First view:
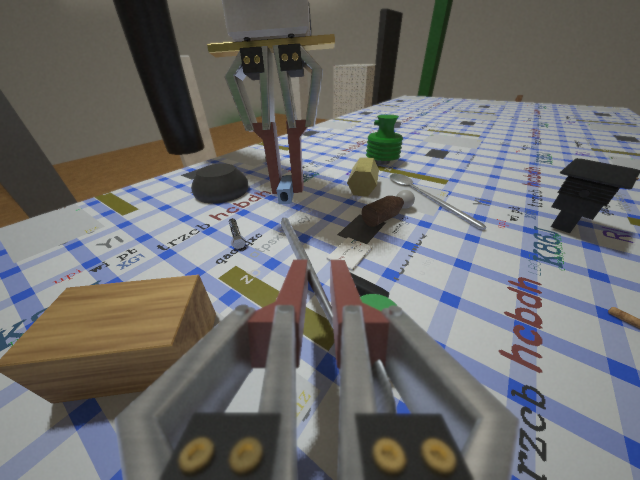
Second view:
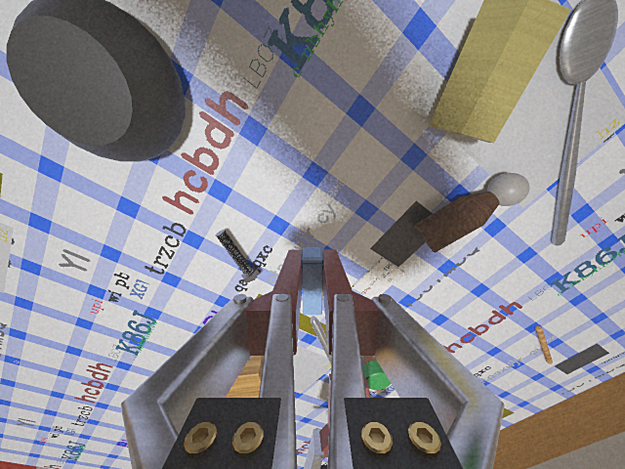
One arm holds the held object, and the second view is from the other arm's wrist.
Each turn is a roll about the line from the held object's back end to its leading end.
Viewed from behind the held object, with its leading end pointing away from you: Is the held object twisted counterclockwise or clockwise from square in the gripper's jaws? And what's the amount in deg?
18.3 deg clockwise
